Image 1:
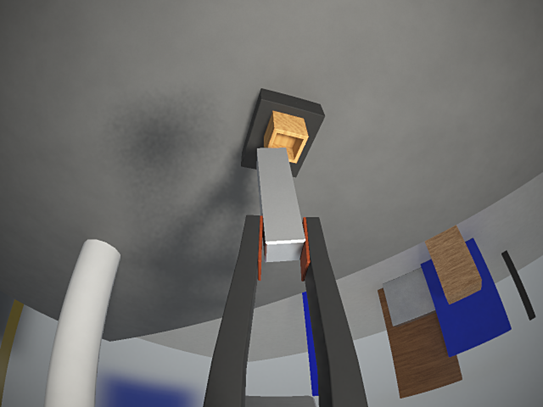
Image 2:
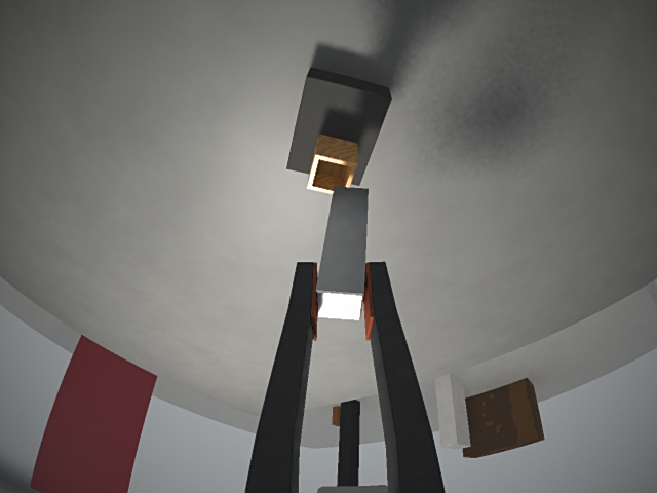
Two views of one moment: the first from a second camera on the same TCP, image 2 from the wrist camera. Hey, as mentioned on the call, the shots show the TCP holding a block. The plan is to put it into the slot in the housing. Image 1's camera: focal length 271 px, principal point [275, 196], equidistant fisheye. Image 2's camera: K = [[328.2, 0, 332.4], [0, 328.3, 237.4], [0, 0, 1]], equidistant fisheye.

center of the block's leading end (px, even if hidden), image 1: [270, 158]
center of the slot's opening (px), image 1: [286, 146]
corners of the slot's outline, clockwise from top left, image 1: [276, 132], [303, 139], [294, 160], [268, 154]
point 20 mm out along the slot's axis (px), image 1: [288, 163]
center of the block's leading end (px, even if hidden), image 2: [350, 200]
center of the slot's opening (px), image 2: [331, 176]
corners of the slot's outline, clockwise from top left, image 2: [318, 159], [352, 167], [343, 193], [311, 186]
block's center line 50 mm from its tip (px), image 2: [344, 261]
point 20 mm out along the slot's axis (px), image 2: [329, 195]
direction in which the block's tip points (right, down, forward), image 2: [0.10, -0.68, 0.72]
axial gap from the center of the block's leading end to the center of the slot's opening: 19.4 mm
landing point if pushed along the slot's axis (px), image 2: [350, 182]
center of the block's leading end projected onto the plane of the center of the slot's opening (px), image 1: [270, 142]
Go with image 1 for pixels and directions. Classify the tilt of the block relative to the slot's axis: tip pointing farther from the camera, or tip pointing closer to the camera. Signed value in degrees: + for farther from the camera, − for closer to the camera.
-1
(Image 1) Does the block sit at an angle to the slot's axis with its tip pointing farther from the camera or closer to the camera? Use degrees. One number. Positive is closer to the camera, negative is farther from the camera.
1
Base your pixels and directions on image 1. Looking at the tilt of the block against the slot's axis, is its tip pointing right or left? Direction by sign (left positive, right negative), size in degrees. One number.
3
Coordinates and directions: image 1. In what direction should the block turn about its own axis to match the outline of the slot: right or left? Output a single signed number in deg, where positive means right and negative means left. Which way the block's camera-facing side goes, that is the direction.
14
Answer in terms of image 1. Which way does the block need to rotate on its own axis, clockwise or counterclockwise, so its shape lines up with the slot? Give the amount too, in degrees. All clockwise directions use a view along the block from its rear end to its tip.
clockwise, 14°
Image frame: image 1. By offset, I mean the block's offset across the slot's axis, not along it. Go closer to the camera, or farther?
Farther.
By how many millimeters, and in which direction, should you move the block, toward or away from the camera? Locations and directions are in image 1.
5.3 mm away from the camera
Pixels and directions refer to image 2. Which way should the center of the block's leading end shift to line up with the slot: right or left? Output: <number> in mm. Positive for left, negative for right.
12.7
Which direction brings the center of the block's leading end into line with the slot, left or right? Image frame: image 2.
left
